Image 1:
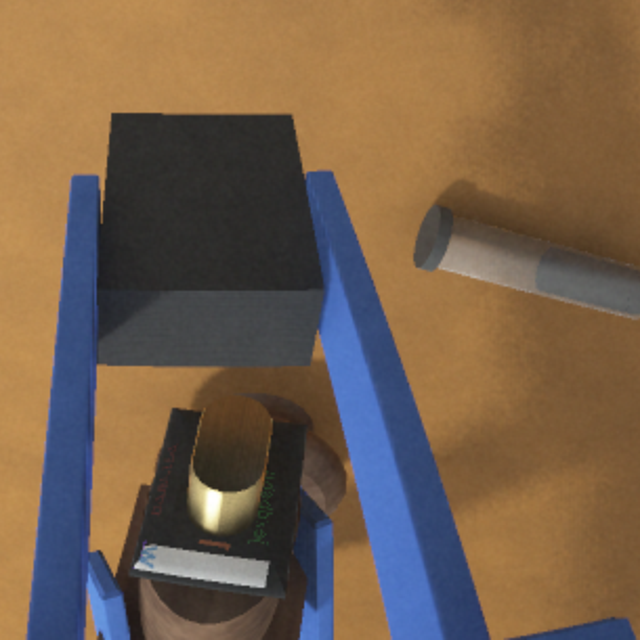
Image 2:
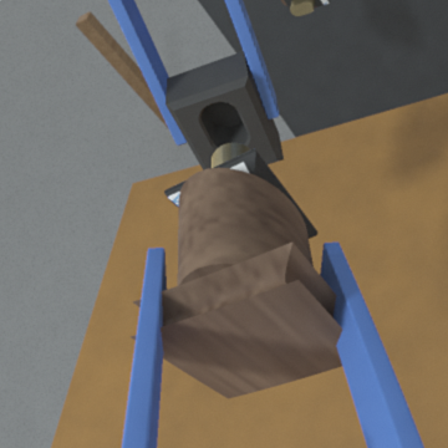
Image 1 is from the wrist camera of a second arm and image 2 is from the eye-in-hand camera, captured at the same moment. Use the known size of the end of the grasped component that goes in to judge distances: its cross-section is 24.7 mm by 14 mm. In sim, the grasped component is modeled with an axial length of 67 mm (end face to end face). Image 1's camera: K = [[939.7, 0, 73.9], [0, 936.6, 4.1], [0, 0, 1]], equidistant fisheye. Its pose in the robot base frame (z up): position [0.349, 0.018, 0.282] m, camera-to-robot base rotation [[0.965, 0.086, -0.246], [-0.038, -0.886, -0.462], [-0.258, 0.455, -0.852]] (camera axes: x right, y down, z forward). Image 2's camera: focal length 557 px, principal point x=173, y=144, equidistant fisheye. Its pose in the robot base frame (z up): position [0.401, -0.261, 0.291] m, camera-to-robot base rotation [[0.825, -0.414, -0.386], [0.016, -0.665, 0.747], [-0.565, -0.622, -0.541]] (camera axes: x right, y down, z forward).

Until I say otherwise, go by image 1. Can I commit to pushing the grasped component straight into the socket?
Not yet. Turn the grasped component 10° clockwise, as seen from its rear end. Shift the grasped component 0.77 cm left and 0.74 cm farther from the camera. Then guide it straight in.

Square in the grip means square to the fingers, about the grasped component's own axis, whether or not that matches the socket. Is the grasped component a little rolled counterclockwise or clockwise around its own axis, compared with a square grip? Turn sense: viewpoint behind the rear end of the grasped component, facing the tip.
counterclockwise
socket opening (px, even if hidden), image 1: x=204, y=295
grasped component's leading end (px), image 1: x=232, y=442
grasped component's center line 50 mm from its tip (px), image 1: x=214, y=564
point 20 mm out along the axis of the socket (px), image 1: x=198, y=370
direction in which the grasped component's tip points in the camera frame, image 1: [-0.04, -0.89, -0.46]
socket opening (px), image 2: x=225, y=128
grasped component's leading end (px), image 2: x=240, y=167
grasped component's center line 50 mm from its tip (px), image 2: x=252, y=295
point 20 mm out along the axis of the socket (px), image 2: x=227, y=164
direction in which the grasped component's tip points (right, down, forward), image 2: [0.02, -0.66, 0.75]
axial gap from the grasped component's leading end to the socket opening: 3.20 cm
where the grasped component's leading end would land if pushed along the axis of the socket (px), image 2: x=234, y=107
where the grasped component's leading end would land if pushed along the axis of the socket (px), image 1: x=247, y=330
